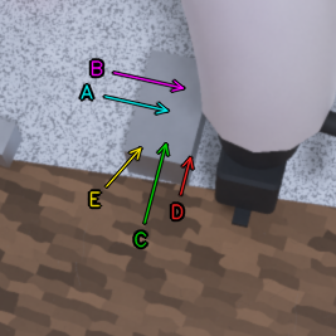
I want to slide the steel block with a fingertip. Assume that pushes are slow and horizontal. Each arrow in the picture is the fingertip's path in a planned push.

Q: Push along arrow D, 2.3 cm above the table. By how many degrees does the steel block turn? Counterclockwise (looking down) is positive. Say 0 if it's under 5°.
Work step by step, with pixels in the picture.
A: The push goes from [180, 194] to [190, 157].
In the picture, it goes mostly up.
The center of mass is at [170, 118].
The push's line passes right of the center of mass.
Pushing up, right of the center of mass, turns it counterclockwise.
Answer: 10
